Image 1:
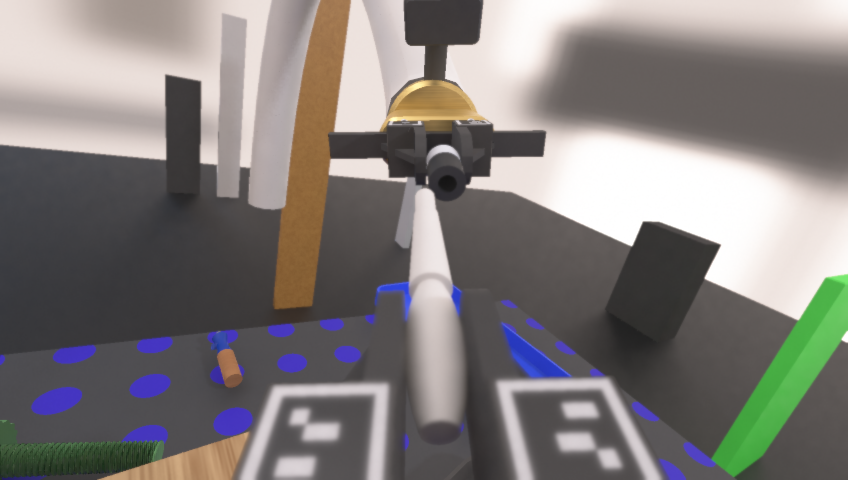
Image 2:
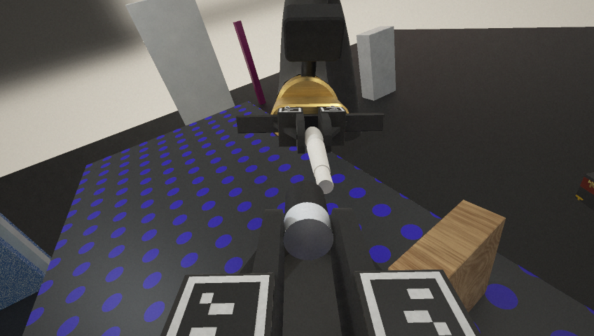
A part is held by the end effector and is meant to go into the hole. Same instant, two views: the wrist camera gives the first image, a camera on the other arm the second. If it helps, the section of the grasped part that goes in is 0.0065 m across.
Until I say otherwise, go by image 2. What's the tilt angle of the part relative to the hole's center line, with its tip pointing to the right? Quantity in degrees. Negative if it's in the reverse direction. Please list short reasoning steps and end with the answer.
Tip at (325, 187)
50 mm back along its center line: (315, 147)
If it were straight, that would be at (315, 147)
The difference has a component of 0.0 px to the right
At about 1.77 px/mm, that's 0.0 / 1.77 = 0.0 mm
Its tail end leans asin(0.0 / 50) = 0° that way
=> 0
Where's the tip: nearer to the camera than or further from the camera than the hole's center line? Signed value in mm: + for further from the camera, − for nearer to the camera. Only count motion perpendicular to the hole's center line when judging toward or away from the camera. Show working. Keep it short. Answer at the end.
Image 2: tip at (325, 187), hole at (304, 198)
Image 1: tip at (424, 196), hole at (447, 183)
Let g be the gap along the axis, d the offset away from image 2's camera, and s the offset to the right in image 2
s ≈ 8.4 mm
In image 2 it looks 3.8 mm out along the axis: 0.49 g - 0.87 d + 0.08 s = 3.8
In image 1 it looks 2.8 mm out along the axis: 0.4 g + 0.86 d - 0.33 s = 2.8
Solving: g = 9.8 mm, d = 1.9 mm
=> 1.9
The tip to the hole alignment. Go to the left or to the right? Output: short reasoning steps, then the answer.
Tip at (325, 187), hole at (304, 198)
Gap along the axis ≈ 9.9 mm
Pushed straight in, it lands at (328, 199)
Its miss has a component of 23.2 px to the right
Scale that way ≈ 2.77 px/mm
Offset = 23.2 / 2.77 = 8.4 mm
=> left
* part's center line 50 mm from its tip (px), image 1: (430, 287)
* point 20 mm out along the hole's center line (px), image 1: (452, 208)
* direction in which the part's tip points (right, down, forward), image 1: [-0.03, -0.52, 0.85]
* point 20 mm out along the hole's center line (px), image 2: (303, 175)
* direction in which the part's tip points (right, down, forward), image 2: [0.01, 0.38, -0.92]
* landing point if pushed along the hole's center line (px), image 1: (424, 185)
